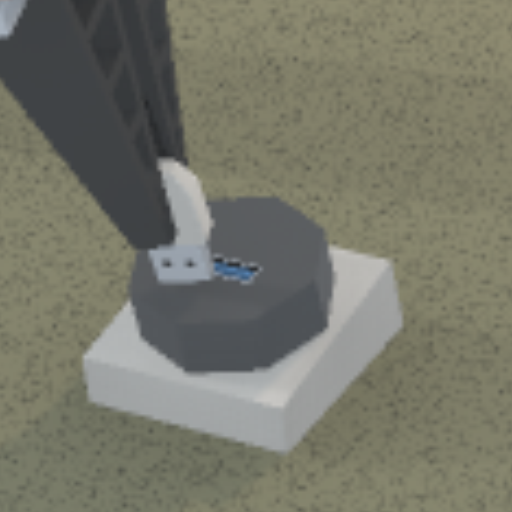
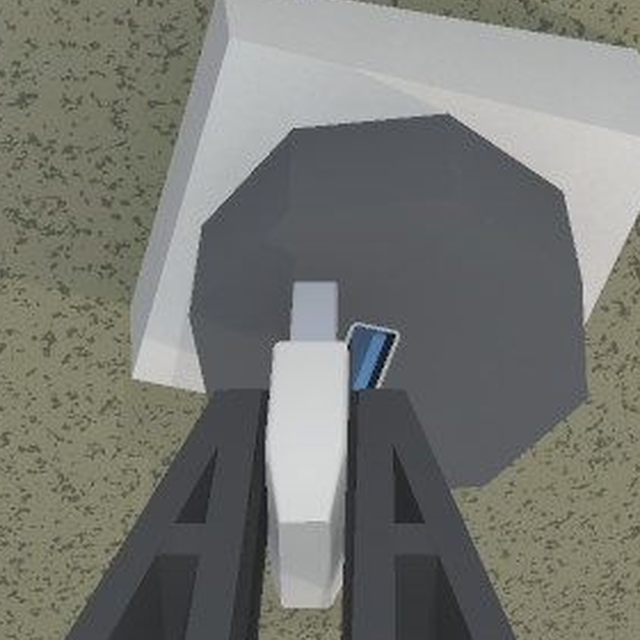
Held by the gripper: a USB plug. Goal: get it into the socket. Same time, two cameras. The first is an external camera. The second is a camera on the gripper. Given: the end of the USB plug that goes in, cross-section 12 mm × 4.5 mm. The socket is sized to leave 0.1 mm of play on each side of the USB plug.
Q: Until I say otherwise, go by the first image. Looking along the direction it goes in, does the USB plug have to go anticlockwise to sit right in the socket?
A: No
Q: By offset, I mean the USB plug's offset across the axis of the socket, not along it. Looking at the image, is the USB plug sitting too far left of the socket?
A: Yes
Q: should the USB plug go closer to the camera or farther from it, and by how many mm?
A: farther from the camera, 1.1 mm
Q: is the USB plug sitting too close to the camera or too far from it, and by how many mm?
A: too close to the camera, 1.1 mm
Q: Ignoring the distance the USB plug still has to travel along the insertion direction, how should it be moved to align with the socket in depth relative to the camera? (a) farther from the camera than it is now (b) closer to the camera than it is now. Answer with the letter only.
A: a
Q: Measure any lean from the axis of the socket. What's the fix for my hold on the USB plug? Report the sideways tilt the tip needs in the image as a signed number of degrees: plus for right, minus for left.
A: -3.4°
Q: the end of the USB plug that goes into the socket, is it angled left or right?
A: right
